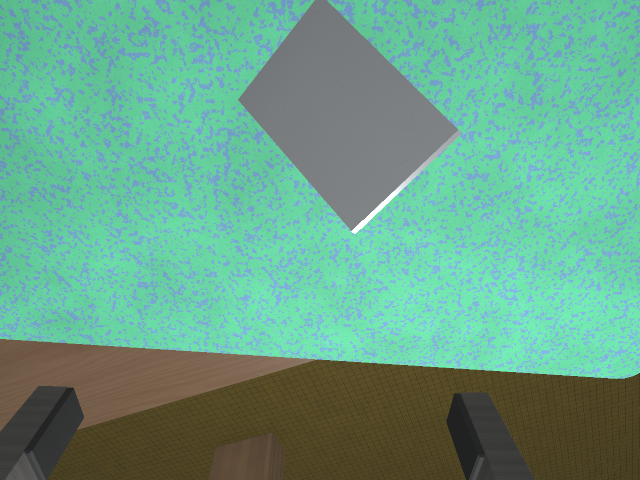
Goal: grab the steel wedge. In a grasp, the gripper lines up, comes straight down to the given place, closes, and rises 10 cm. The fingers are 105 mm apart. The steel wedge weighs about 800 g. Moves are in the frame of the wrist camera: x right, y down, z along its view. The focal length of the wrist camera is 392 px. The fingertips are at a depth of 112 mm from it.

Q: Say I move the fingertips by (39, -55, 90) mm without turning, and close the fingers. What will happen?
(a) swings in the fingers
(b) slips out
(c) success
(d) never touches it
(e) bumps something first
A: d

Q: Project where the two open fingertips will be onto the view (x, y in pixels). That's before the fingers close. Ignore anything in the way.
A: (263, 221) and (467, 227)
